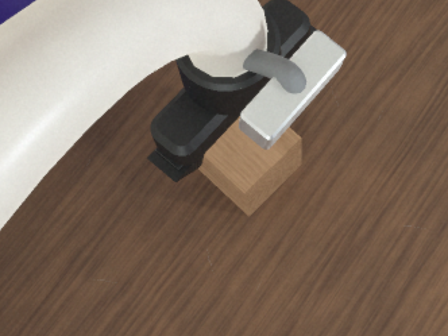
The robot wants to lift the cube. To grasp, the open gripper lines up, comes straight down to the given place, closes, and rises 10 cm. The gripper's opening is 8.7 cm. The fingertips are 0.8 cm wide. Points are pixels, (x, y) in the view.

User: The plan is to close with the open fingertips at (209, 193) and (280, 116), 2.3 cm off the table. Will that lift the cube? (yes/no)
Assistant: yes
